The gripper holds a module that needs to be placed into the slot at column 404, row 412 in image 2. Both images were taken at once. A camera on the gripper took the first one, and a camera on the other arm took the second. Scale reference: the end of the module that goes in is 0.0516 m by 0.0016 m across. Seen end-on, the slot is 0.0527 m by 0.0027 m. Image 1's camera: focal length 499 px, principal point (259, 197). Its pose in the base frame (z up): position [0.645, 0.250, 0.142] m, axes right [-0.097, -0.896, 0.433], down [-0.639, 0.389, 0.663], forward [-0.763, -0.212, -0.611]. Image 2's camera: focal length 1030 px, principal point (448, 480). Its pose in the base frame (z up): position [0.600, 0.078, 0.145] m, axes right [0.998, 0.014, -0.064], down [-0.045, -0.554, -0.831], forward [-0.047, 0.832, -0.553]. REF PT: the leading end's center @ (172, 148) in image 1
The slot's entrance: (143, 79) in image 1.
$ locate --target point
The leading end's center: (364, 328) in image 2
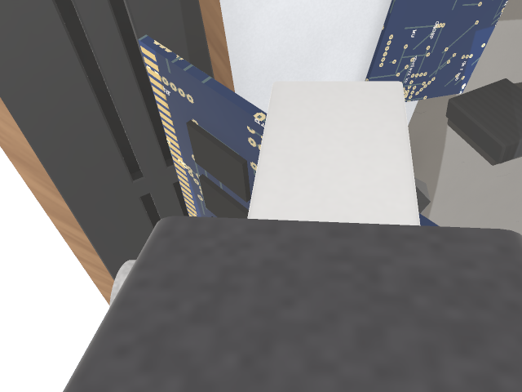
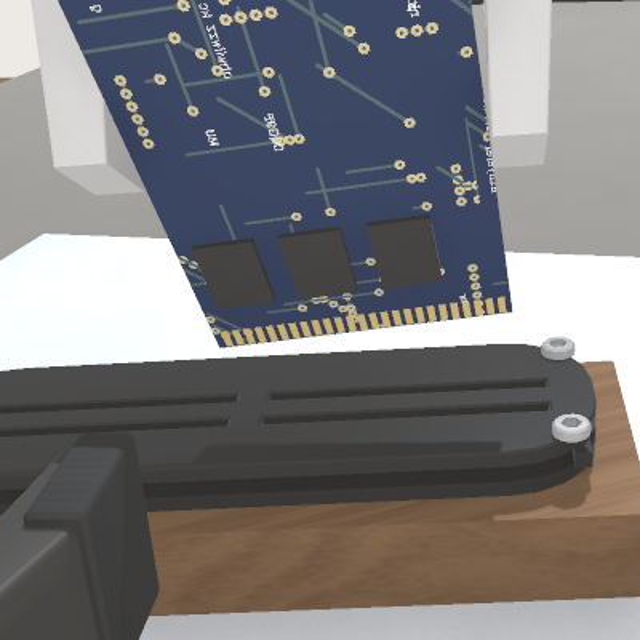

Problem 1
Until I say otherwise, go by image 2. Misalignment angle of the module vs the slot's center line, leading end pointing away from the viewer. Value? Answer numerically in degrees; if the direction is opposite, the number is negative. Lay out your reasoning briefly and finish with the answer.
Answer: If it were straight, the module would be seen about 65° from end-on
It's seen about 47° from end-on
Its rear end leans 65 - 47 = 18° toward the viewer, so its leading end points away from the viewer
So: +18
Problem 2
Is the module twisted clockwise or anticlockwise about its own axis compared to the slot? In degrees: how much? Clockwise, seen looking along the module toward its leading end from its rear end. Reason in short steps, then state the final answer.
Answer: Across its leading end, its midline runs from (224, 345) to (508, 310)
Matched to the slot, that would run from (224, 345) to (508, 310)
So it's rolled about 0°
So: 0 deg
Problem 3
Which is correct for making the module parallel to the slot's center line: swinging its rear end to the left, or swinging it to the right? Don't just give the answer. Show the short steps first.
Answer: Leading end at (364, 328)
50 mm back along its center line: (286, 65)
If it were straight, that would be at (327, 16)
The difference has a component of 42.9 px to the left
At about 7.13 px/mm, that's 42.9 / 7.13 = 6.0 mm
Its rear end leans asin(6.0 / 50) = 7° that way, so its leading end points to the right
So: right
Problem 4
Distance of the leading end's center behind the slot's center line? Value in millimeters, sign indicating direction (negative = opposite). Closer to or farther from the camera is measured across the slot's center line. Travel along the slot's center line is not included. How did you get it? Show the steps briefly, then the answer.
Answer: Image 2: leading end at (364, 328), slot at (404, 412)
Image 1: leading end at (172, 148), slot at (143, 79)
Let g be the gap along the axis, d the offset away from image 2's camera, and s the offset to the right in image 2
s ≈ -5.5 mm
In image 2 it looks 15.3 mm out along the axis: 0.87 g + 0.49 d + 0.01 s = 15.3
In image 1 it looks -1.7 mm across the axis (right is positive): -1.0 d + 0.05 s = -1.7
Solving: g = 16.8 mm, d = 1.4 mm
So: +1.4
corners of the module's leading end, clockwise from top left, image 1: (138, 42), (146, 37), (195, 217), (190, 221)
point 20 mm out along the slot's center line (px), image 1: (175, 135)
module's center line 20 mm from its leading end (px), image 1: (244, 204)
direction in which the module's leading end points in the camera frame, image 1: [-0.71, -0.54, 0.44]
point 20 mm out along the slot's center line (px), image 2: (394, 311)
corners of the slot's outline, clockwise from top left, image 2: (262, 415), (549, 401), (550, 409), (259, 423)
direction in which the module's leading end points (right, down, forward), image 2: [0.15, 0.59, 0.79]
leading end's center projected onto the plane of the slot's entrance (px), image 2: (374, 411)
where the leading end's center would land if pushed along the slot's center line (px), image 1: (147, 101)
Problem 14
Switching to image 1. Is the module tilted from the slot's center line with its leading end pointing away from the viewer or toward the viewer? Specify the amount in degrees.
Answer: toward, 8 deg
